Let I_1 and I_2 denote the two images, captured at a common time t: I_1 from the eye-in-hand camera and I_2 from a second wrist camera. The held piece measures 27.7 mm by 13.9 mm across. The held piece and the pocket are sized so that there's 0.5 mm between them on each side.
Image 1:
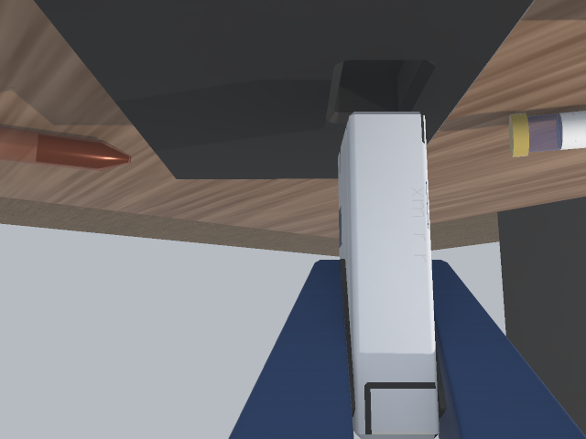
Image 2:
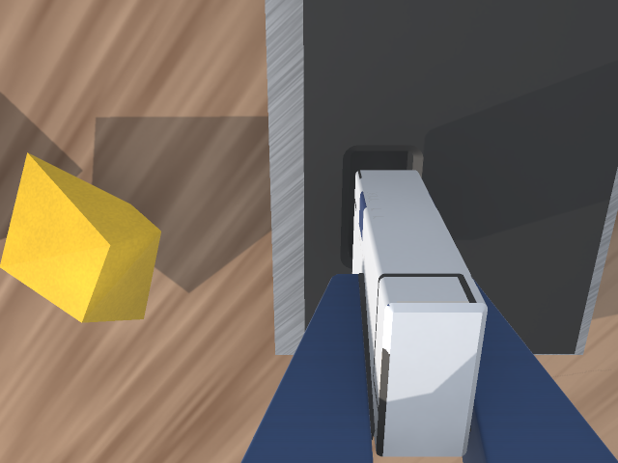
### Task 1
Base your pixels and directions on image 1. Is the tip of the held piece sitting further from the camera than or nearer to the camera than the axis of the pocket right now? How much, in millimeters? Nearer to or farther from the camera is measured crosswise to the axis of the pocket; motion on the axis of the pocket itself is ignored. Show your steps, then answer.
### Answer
Image 1: tip at [376, 134], pocket at [374, 96]
Image 2: tip at [383, 225], pocket at [380, 210]
Let g be the gap along the axis, d the offset away from image 1's camera, and s the offset to the right in image 1
s ≈ 0.2 mm
In image 1 it looks 7.8 mm out along the axis: 0.92 g + 0.39 d = 7.8
In image 2 it looks 3.7 mm out along the axis: 0.4 g - 0.91 d - 0.13 s = 3.7
Solving: g = 8.6 mm, d = -0.3 mm
Answer: 0.3 mm nearer
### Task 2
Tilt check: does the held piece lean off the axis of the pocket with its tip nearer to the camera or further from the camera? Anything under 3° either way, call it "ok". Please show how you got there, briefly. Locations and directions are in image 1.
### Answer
Tip at [376, 134]
50 mm back along its center line: [383, 385]
If it were straight, that would be at [384, 385]
The difference has a component of 0.1 px further from the camera
At about 0.55 px/mm, that's 0.1 / 0.55 = 0.2 mm
Its tail end leans asin(0.2 / 50) = 0° that way
Answer: ok
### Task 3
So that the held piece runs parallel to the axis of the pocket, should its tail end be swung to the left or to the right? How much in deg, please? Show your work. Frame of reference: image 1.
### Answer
Tip at [376, 134]
50 mm back along its center line: [383, 385]
If it were straight, that would be at [384, 385]
The difference has a component of 0.6 px to the left
At about 5.33 px/mm, that's 0.6 / 5.33 = 0.1 mm
Its tail end leans asin(0.1 / 50) = 0° that way
Answer: 0°
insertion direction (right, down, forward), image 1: [0.00, -0.98, 0.19]
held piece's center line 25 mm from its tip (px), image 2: [398, 278]
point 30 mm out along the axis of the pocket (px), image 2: [396, 268]
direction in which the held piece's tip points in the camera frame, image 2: [0.00, -0.42, 0.91]
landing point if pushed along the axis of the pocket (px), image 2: [379, 211]
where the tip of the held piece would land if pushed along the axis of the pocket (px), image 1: [375, 95]
